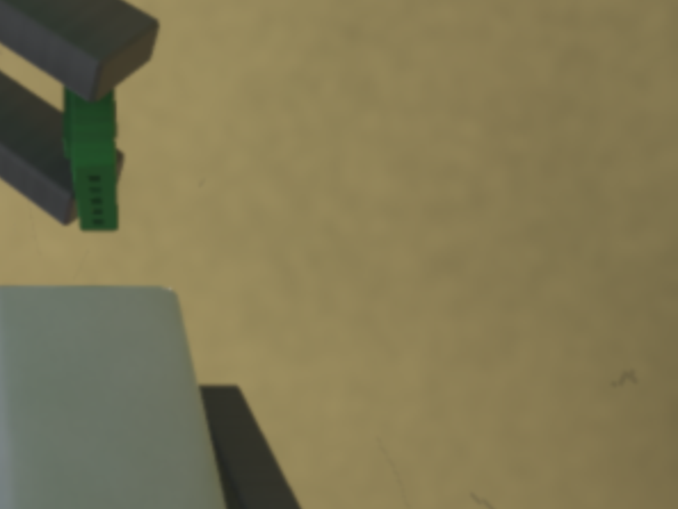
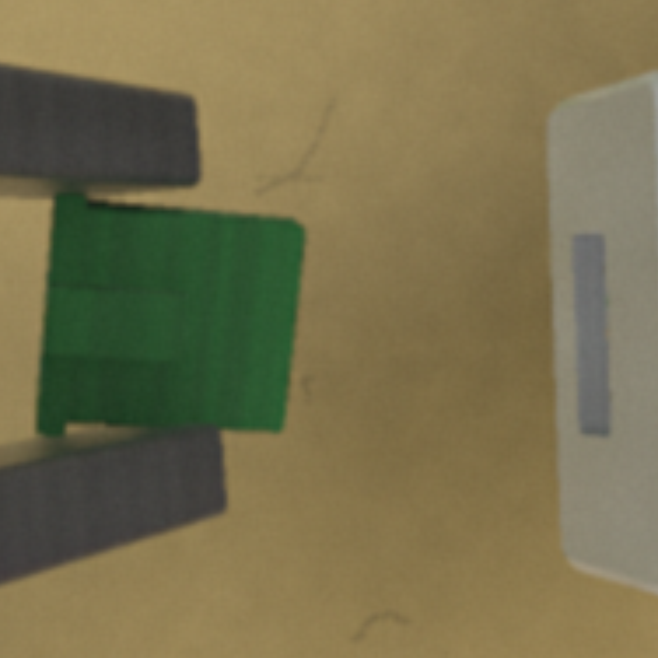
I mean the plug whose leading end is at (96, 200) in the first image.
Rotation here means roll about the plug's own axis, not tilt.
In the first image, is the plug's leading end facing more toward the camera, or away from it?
Toward
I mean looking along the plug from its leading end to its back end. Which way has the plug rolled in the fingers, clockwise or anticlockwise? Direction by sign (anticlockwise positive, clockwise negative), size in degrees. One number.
12
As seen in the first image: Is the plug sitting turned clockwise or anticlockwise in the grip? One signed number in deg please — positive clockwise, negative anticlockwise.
-12
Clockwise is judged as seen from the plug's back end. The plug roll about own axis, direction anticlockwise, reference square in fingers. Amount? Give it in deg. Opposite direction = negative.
-12
